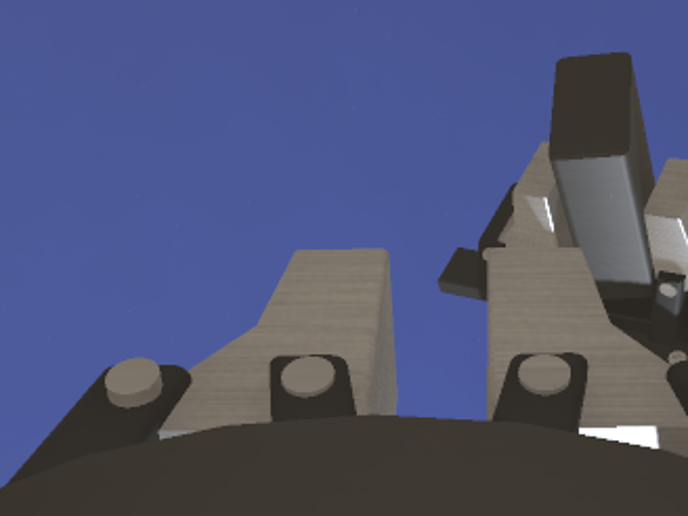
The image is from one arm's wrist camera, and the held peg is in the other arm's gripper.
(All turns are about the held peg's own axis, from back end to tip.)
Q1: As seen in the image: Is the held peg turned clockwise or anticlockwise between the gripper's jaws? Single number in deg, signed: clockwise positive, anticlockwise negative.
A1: -17.5
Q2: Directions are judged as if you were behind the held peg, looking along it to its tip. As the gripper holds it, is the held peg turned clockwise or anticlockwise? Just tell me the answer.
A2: Clockwise
